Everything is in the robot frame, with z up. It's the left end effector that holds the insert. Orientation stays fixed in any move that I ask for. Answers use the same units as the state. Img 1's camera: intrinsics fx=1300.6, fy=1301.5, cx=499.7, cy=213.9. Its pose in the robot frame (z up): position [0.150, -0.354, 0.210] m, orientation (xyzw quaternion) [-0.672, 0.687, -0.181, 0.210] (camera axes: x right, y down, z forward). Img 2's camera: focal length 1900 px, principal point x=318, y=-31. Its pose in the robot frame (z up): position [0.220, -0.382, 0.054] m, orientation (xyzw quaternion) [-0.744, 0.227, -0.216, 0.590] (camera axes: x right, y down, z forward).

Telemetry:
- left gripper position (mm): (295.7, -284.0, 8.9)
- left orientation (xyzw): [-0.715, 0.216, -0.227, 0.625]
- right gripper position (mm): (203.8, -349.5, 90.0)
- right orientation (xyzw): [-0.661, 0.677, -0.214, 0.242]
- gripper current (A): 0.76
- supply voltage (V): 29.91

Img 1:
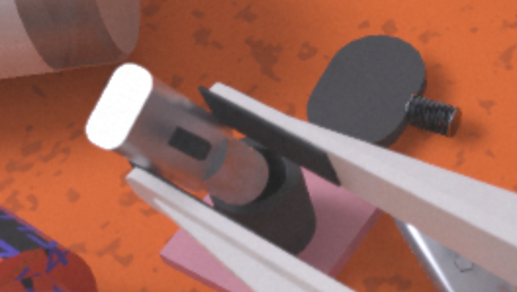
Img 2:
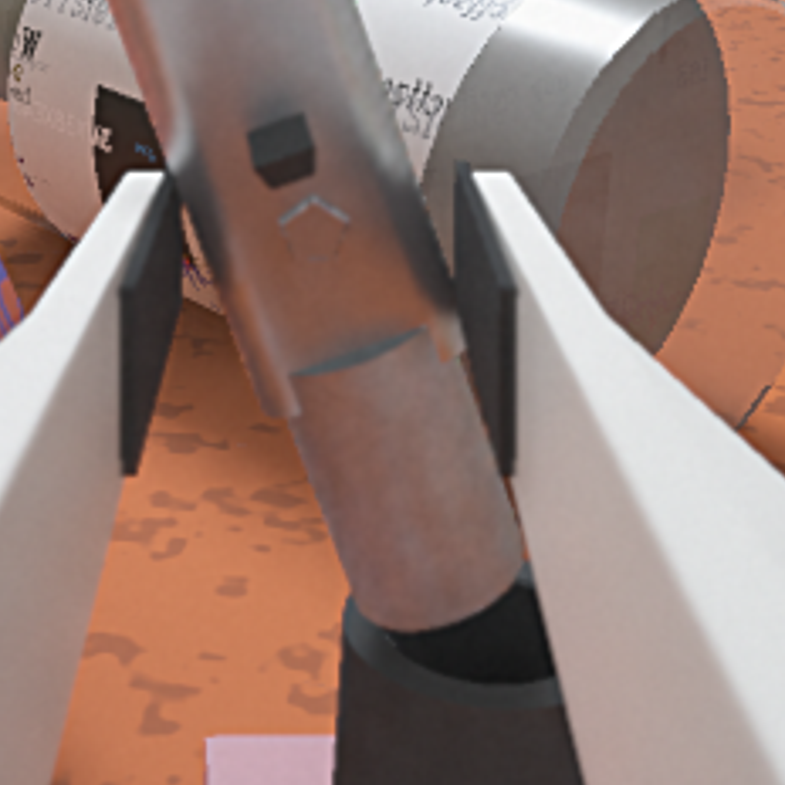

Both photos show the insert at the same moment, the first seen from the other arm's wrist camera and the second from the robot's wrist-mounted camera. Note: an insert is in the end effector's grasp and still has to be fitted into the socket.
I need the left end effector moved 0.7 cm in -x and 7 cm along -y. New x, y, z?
(288.7, -354.0, 8.9)

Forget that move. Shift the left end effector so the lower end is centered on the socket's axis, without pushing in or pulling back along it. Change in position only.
(3.5, -1.1, 0.0)

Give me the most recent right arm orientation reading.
[-0.661, 0.677, -0.214, 0.242]
